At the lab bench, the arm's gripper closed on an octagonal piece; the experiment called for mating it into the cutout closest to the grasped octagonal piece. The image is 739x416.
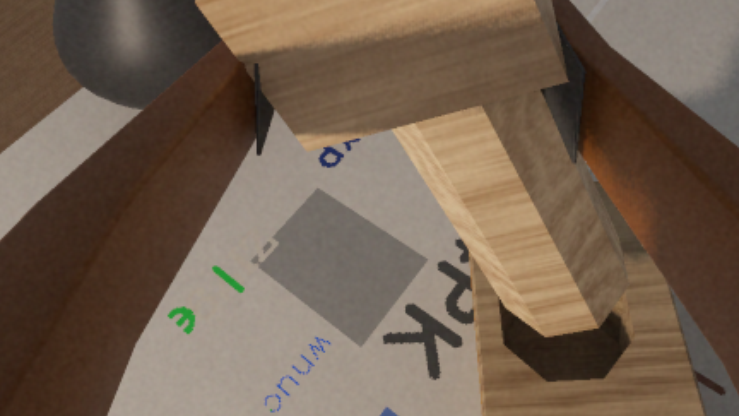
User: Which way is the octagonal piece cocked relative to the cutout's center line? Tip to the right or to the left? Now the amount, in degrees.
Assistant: Right, 15°
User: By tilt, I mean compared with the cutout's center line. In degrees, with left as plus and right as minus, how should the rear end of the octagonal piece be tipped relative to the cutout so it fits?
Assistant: -15°
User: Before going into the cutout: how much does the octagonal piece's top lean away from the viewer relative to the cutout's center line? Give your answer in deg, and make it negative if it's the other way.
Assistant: 1
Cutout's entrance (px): (564, 314)
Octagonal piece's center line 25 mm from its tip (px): (533, 218)
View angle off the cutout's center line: 26°
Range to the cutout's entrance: 24.3 cm
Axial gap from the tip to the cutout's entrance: 21.4 mm
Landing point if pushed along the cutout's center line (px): (563, 312)
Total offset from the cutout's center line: 0.5 mm
